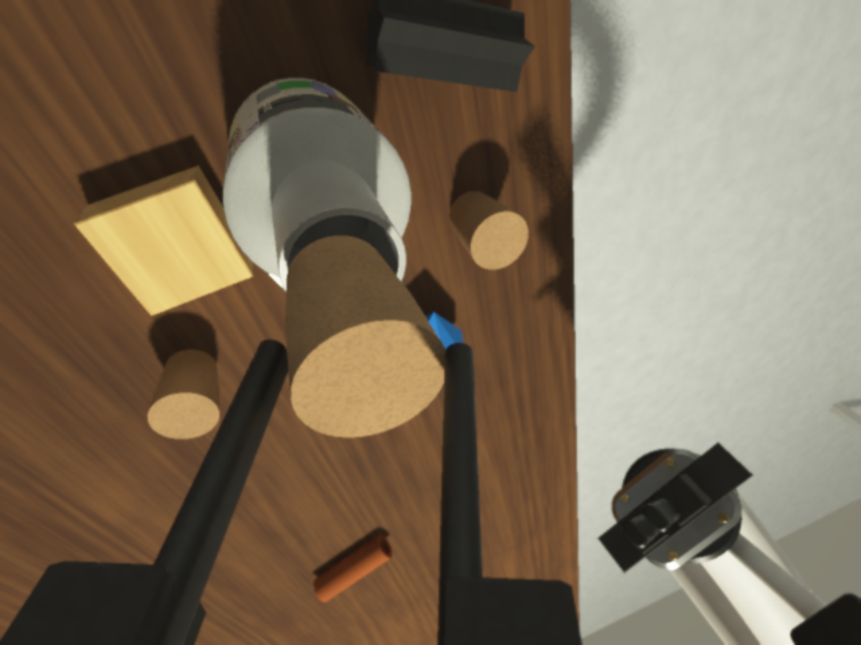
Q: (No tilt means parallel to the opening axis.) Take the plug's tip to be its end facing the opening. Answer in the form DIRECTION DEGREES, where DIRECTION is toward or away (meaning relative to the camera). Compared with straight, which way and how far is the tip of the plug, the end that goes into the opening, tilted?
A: toward 4
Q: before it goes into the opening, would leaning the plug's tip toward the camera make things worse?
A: yes
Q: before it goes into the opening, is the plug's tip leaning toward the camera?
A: yes
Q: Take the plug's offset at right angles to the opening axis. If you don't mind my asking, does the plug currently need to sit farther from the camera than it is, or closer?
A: farther
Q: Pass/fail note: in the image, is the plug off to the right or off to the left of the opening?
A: Off to the left
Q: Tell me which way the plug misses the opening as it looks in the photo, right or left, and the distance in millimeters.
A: Left, 3.3 millimeters
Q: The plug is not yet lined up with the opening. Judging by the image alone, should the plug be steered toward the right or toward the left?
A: Toward the right
